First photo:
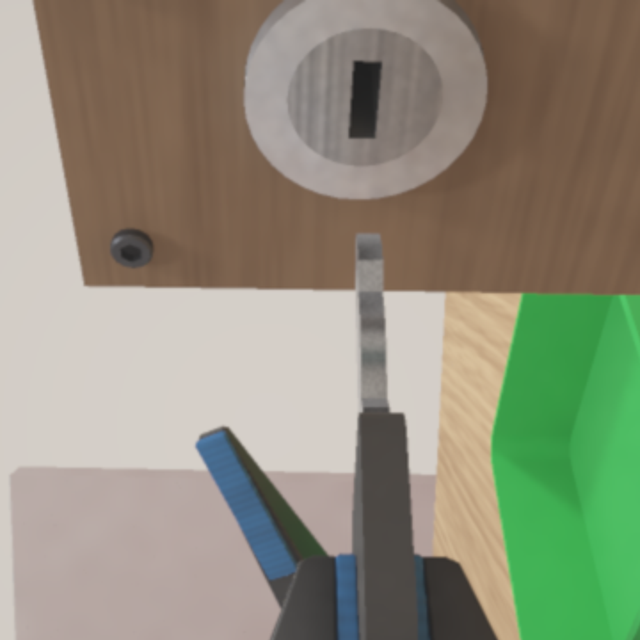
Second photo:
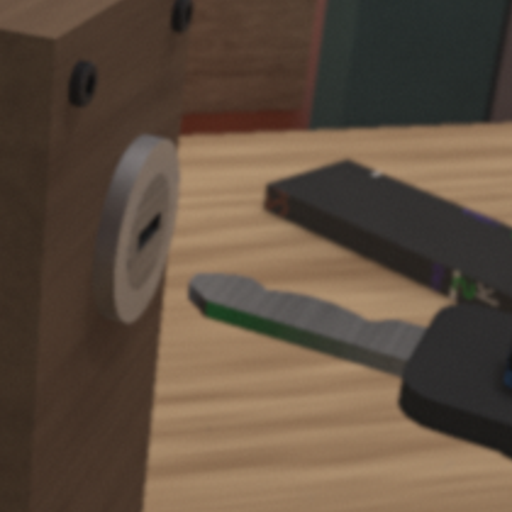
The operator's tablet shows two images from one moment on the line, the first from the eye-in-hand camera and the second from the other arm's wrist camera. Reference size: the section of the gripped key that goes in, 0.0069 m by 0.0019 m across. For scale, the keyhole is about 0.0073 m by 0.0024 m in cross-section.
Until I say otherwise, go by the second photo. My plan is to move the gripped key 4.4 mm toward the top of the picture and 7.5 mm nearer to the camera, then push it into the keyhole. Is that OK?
Not yet. That move goes the wrong way. Tilt the gripped key's rear end 3° toward the top of the picture and 5° further from the camera, pivoting on its tip. Shift the gripped key 4.4 mm toward the top of the picture and 7.5 mm further from the camera. Then guide it straight in.
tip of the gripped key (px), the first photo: (367, 242)
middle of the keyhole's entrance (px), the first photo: (364, 100)
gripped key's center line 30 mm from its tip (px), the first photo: (378, 559)
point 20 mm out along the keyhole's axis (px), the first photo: (374, 258)
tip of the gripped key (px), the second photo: (192, 285)
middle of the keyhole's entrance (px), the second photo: (148, 231)
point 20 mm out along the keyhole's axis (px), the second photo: (334, 274)
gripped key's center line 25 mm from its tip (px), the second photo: (445, 361)
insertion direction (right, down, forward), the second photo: [-0.91, -0.20, 0.36]
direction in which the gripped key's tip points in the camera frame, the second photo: [-0.87, -0.23, 0.44]
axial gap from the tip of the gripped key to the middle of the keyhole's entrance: 7.7 mm
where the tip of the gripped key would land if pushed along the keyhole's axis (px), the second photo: (119, 268)
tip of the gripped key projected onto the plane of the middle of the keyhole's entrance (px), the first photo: (364, 186)
